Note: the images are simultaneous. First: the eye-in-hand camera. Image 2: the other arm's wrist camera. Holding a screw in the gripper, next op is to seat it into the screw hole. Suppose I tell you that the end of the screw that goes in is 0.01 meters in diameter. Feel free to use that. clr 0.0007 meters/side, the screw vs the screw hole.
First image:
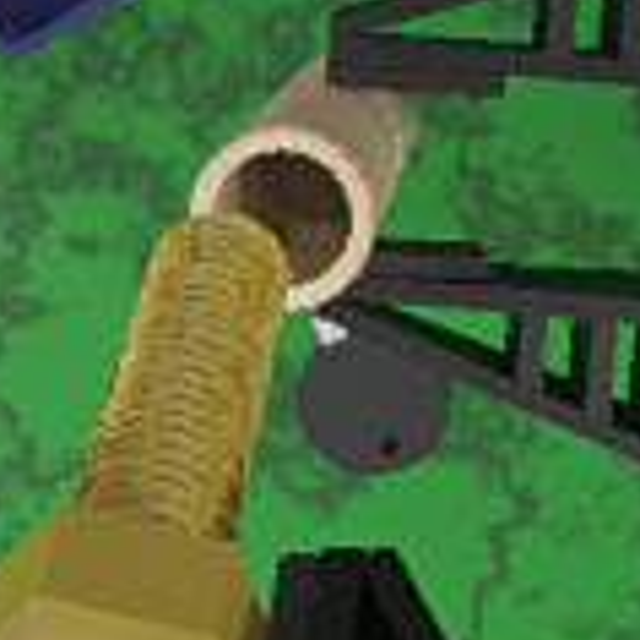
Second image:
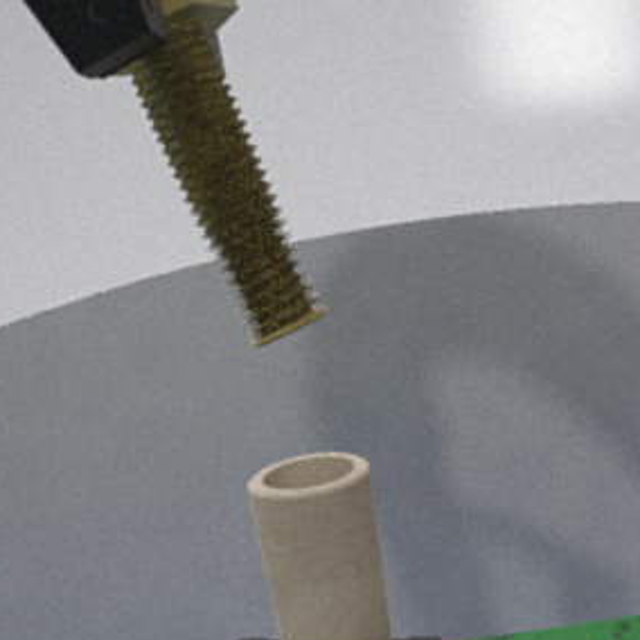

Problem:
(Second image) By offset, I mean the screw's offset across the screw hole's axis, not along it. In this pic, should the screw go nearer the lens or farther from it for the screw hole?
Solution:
Nearer

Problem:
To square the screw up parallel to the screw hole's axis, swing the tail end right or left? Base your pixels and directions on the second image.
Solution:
Right

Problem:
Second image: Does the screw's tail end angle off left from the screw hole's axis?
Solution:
Yes
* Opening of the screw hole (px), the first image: (281, 219)
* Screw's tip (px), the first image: (221, 270)
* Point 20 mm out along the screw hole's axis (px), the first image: (244, 277)
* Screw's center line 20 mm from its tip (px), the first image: (177, 433)
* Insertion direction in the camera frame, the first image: [0.02, -0.41, 0.91]
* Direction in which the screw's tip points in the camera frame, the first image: [0.02, -0.66, 0.75]
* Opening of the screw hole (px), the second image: (308, 472)
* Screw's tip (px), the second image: (290, 330)
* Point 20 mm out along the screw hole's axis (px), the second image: (285, 305)
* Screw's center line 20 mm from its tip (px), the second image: (221, 176)
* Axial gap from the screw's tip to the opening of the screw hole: 16.8 mm
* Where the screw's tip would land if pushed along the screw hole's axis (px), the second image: (309, 466)
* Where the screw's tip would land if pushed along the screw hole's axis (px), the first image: (256, 222)

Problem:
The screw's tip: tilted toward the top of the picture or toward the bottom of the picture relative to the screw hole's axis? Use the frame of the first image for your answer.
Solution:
Up

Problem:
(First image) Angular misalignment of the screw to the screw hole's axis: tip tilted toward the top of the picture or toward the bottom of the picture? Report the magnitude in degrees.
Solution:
17 deg up
